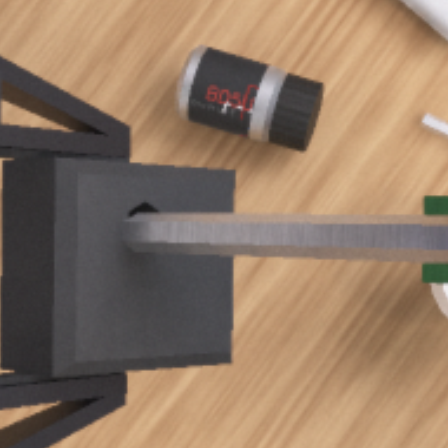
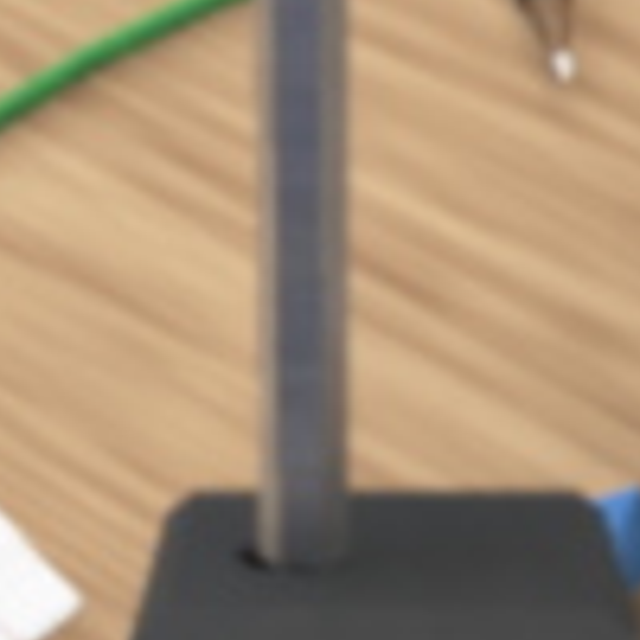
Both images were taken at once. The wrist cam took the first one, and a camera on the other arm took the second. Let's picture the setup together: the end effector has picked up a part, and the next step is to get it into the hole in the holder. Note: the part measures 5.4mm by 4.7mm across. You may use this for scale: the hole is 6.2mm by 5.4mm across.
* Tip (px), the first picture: (135, 232)
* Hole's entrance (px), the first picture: (144, 223)
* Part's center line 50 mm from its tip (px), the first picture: (390, 237)
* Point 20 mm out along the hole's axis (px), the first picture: (234, 224)
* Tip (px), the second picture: (304, 561)
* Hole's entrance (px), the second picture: (282, 556)
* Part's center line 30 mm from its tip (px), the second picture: (300, 63)
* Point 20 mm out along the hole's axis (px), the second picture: (279, 232)
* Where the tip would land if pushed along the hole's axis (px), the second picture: (304, 563)
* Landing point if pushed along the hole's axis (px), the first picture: (134, 232)
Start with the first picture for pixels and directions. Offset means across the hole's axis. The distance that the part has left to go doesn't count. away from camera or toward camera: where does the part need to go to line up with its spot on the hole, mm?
away from camera, 1.6 mm
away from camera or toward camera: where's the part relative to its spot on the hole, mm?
toward camera, 1.6 mm
